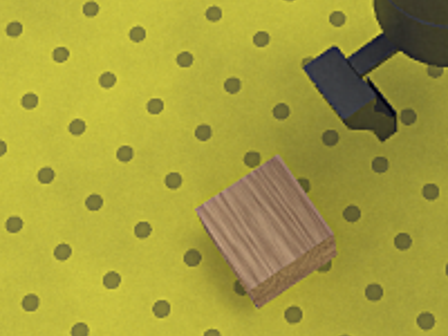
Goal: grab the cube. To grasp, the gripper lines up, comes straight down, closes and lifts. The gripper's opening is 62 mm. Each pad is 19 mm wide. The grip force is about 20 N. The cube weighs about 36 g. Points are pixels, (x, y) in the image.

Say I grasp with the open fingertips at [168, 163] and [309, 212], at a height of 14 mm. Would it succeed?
No
